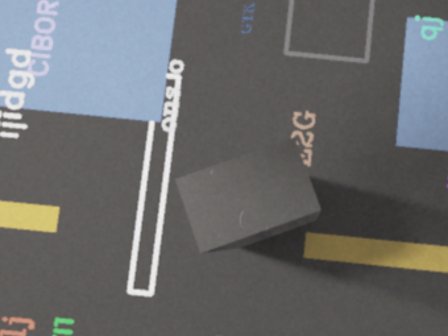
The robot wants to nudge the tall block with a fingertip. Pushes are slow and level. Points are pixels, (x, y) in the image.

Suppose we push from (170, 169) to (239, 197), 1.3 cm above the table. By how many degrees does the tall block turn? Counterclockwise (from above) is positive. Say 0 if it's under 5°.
19
